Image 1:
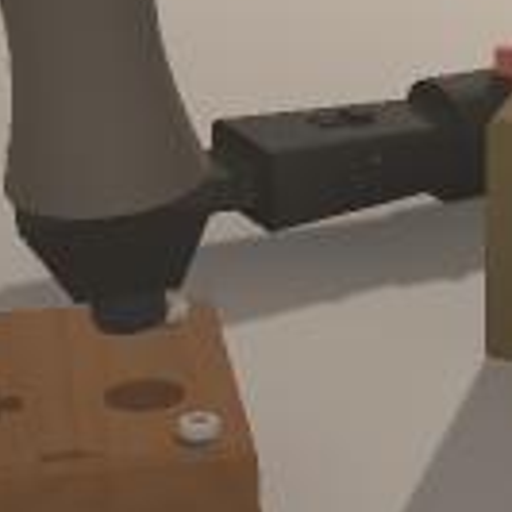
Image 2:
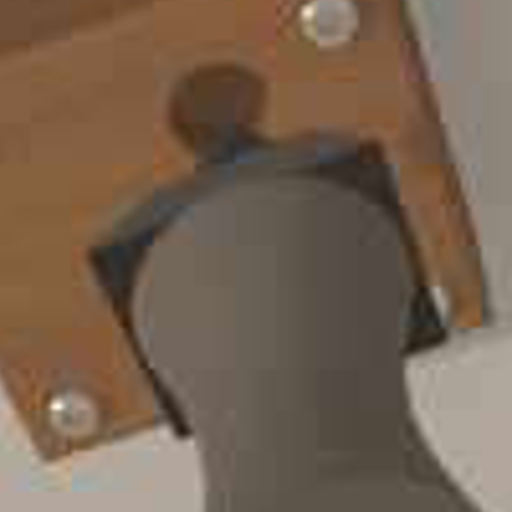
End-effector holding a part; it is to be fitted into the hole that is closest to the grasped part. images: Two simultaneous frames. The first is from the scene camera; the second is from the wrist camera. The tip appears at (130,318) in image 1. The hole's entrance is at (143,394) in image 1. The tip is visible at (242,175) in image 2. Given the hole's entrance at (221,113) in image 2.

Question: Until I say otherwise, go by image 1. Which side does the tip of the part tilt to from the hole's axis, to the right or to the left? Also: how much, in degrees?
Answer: Right, 5°
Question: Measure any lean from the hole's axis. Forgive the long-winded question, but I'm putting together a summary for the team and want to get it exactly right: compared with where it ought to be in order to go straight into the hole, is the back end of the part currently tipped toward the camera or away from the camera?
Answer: Toward
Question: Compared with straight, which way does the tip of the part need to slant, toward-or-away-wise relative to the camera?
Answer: Toward the camera
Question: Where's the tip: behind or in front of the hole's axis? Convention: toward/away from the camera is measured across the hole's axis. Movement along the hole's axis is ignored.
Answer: In front
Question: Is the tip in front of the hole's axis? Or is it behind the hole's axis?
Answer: In front
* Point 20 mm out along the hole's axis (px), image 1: (131,218)
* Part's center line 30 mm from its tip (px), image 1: (85,46)
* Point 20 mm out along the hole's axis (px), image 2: (232,243)
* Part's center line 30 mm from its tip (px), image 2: (302,418)
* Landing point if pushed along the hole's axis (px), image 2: (237,117)
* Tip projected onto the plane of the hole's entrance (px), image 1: (136,398)
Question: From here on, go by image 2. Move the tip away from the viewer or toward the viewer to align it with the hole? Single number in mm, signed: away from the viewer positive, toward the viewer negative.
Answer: -0.5
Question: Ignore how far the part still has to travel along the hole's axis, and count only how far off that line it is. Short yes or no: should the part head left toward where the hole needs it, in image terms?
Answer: Yes
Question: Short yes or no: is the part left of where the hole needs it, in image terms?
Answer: No
